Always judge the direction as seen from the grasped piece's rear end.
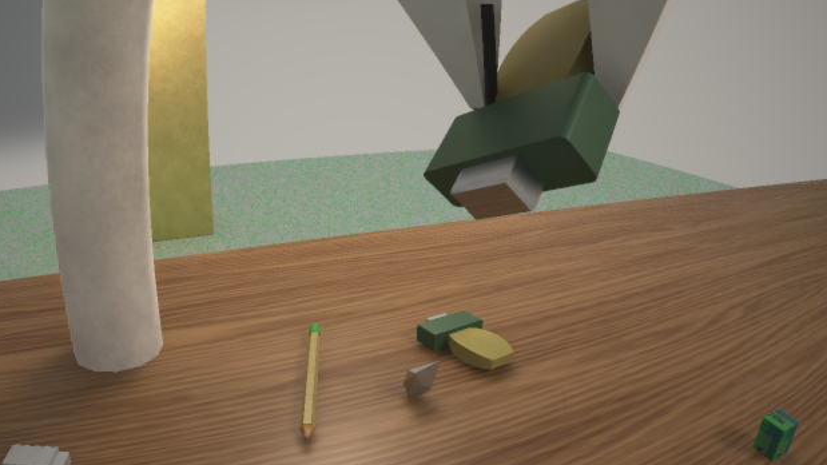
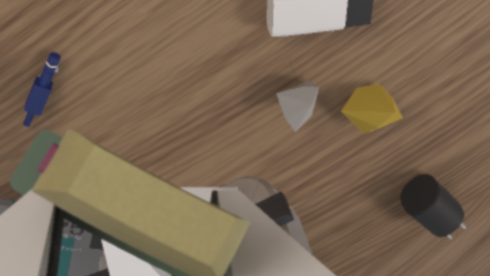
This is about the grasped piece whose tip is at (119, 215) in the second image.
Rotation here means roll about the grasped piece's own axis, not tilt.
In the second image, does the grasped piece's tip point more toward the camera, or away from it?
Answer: away

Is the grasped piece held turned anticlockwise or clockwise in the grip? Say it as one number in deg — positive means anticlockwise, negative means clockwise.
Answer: -27
